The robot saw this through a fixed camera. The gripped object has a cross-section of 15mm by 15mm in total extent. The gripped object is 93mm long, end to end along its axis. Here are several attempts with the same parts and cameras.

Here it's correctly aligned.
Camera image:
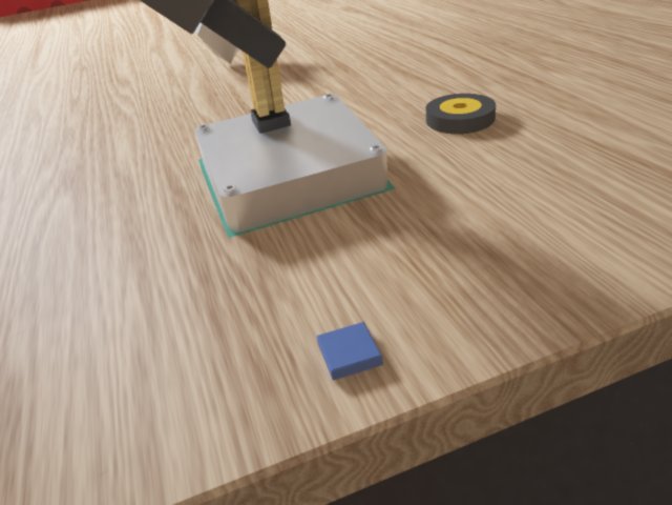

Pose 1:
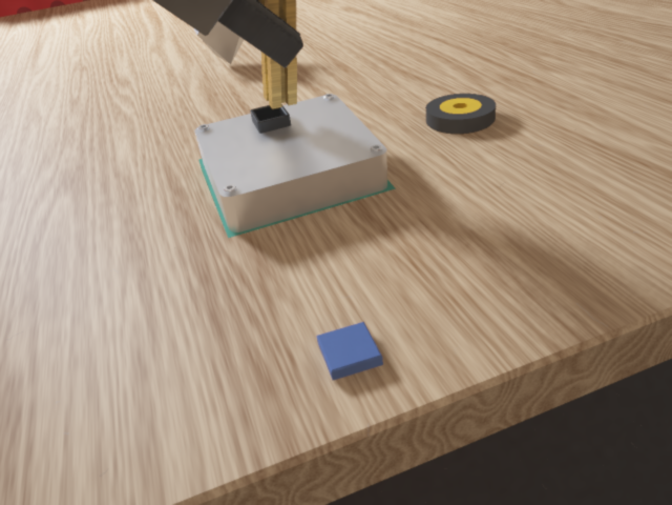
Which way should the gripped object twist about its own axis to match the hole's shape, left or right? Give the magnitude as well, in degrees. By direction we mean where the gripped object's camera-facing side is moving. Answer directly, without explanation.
4° left

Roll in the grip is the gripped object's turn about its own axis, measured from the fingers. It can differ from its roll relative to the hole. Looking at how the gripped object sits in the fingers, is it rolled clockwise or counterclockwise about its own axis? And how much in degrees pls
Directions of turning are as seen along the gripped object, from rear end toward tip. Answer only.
12° counterclockwise
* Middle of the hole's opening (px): (269, 112)

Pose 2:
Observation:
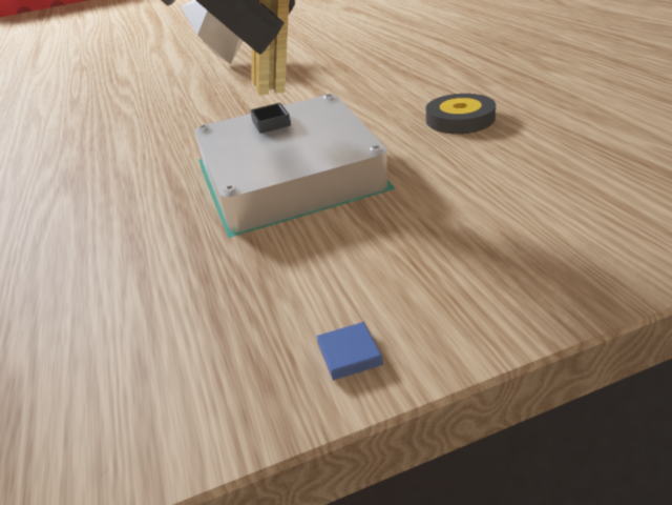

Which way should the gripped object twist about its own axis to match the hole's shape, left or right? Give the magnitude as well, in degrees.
0°

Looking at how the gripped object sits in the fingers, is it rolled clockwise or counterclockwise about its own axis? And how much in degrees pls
30° counterclockwise
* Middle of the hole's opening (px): (269, 112)

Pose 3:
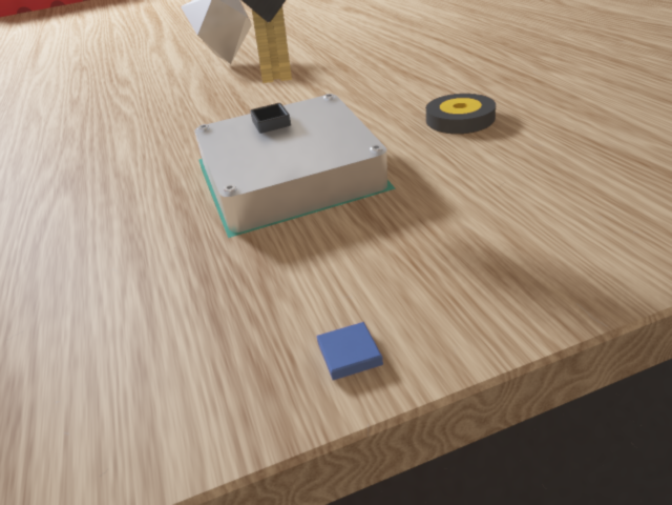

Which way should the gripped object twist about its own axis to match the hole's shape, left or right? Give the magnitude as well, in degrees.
13° right
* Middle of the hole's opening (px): (269, 112)
